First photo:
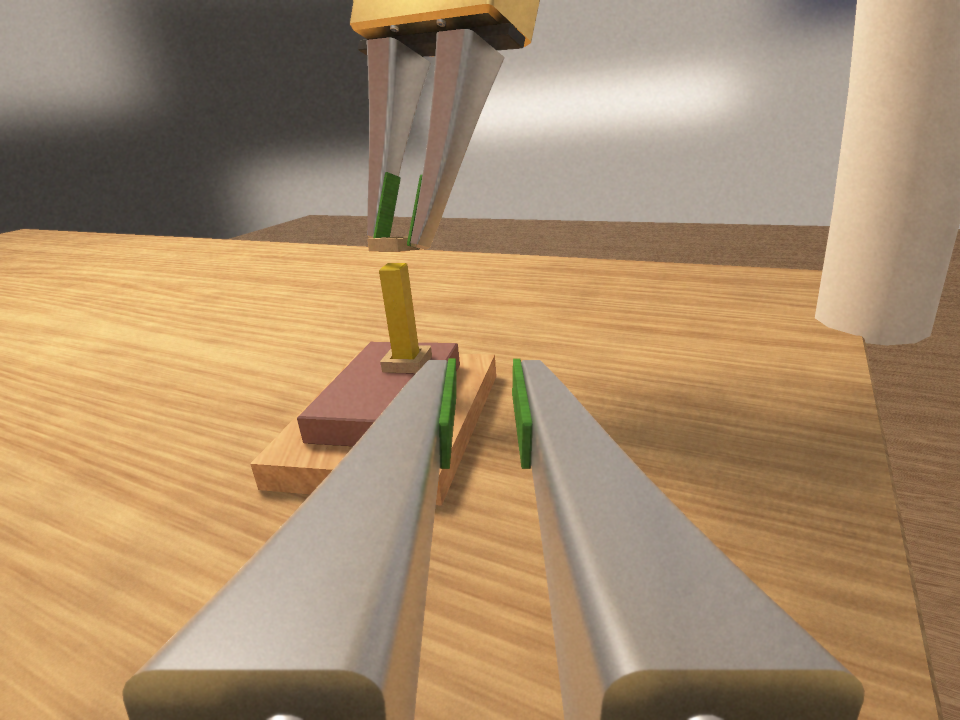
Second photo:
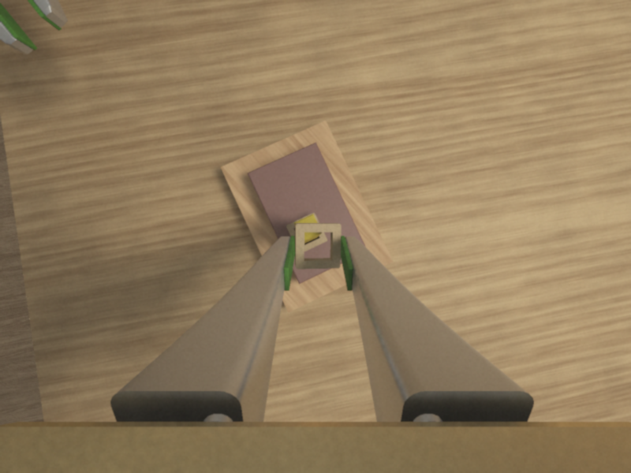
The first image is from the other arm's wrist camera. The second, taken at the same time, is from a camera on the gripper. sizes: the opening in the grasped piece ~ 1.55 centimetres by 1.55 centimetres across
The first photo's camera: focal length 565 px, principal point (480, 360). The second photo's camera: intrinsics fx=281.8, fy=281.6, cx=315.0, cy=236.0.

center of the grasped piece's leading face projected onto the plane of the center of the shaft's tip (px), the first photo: (399, 260)
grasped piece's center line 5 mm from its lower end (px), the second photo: (318, 245)
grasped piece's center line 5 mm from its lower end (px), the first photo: (397, 241)
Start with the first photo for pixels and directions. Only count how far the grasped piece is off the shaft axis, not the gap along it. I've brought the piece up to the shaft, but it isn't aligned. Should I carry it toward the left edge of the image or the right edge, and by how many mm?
The left edge, 4 mm
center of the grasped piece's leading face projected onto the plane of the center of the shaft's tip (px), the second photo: (316, 244)
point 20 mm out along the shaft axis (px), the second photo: (308, 224)
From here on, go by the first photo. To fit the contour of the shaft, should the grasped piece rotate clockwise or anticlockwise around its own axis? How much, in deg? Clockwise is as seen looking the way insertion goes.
anticlockwise, 25°
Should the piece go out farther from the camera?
No
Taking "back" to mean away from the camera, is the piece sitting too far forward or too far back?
too far back
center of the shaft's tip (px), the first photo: (393, 265)
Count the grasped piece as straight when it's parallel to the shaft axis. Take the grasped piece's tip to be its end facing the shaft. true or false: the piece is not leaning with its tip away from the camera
true
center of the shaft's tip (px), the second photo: (308, 227)
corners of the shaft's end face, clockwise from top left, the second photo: (295, 223), (312, 215), (320, 232), (303, 240)
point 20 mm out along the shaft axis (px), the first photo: (387, 230)
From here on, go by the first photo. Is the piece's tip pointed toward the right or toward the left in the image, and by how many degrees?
Toward the left, 4°
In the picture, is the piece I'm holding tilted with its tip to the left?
Yes
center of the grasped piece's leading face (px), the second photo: (316, 244)
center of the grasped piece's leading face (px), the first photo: (398, 250)
